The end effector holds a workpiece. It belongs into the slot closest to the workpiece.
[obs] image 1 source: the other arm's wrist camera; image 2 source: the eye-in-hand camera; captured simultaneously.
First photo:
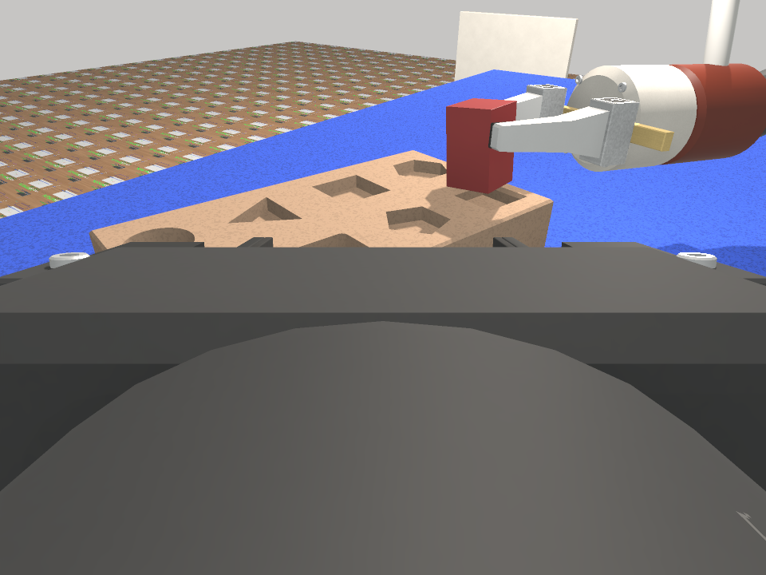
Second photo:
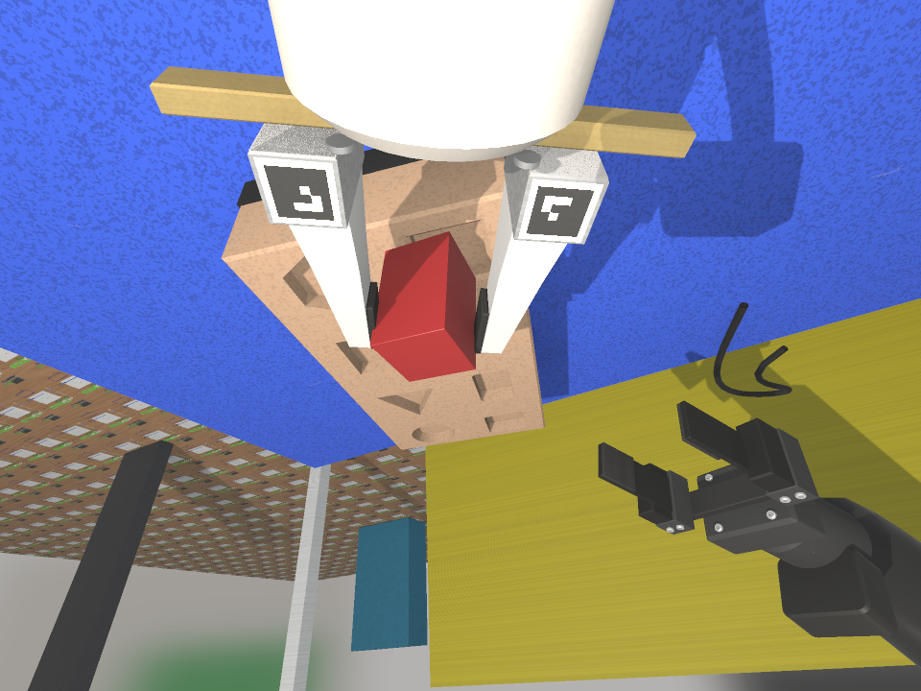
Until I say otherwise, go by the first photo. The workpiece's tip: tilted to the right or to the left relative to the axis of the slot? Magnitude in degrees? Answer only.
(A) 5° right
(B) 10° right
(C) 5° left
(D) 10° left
A
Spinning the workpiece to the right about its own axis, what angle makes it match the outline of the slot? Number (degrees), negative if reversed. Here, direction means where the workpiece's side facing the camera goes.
-10
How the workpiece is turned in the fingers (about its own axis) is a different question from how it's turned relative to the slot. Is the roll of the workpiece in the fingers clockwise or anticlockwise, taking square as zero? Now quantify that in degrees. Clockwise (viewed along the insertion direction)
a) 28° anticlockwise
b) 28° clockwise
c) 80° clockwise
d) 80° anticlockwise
a
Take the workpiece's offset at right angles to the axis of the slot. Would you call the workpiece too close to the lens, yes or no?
No
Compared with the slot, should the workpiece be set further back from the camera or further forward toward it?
Further forward
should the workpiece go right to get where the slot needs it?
yes
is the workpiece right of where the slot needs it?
no
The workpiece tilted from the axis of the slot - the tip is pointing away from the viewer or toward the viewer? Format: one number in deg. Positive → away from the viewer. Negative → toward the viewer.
-2
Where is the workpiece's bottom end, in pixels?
(479, 183)
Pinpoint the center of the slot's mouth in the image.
(487, 194)
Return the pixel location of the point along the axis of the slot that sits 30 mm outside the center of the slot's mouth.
(494, 140)
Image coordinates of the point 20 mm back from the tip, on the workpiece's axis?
(480, 147)
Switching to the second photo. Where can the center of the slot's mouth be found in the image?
(452, 258)
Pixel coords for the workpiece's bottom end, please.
(432, 264)
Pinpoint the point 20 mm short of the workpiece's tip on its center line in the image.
(429, 304)
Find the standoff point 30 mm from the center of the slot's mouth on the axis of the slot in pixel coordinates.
(457, 316)
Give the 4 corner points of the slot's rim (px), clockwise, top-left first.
(409, 240), (479, 224), (491, 274), (429, 287)
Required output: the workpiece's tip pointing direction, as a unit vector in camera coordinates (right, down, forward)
[0.02, -0.84, 0.55]
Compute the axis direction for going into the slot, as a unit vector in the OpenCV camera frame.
[-0.07, -0.81, 0.58]
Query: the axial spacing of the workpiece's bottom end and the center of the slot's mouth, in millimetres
3.5
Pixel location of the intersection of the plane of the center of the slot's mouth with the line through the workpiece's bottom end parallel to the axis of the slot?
(431, 258)
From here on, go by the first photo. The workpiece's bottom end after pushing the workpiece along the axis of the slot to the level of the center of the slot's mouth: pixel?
(478, 189)
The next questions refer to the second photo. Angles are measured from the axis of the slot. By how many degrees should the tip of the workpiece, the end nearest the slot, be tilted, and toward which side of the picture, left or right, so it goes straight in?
5° to the left
